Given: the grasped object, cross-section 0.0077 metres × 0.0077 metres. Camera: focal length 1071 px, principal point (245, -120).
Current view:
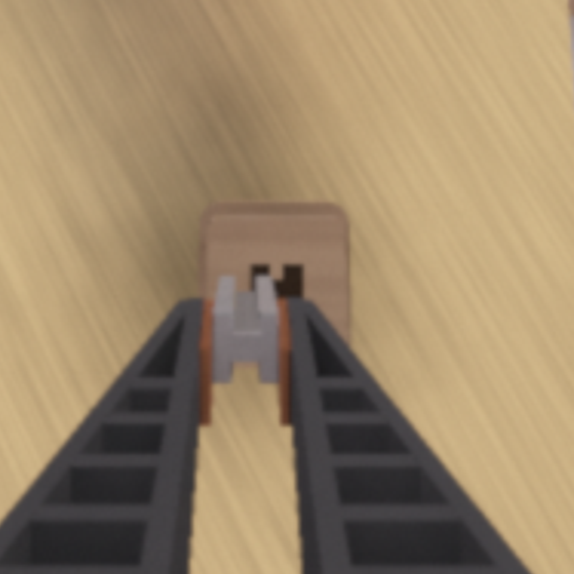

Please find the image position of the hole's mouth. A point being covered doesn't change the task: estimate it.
(276, 292)

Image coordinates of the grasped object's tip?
(245, 302)

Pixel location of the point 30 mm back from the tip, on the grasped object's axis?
(245, 335)

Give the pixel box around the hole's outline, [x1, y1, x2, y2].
[249, 263, 304, 321]

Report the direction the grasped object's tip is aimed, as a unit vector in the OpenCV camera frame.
[0.00, 0.25, 0.97]

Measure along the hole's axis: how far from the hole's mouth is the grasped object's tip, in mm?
Can't tell exactly from nearly end-on: probably 7 to 27 mm. A look from the side would help.

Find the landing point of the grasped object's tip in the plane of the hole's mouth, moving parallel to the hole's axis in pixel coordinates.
(245, 293)

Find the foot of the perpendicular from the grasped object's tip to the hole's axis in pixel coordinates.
(278, 301)

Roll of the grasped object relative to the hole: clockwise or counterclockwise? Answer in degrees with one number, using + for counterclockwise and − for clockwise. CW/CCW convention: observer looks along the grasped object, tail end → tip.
0

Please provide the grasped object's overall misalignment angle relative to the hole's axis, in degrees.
0°
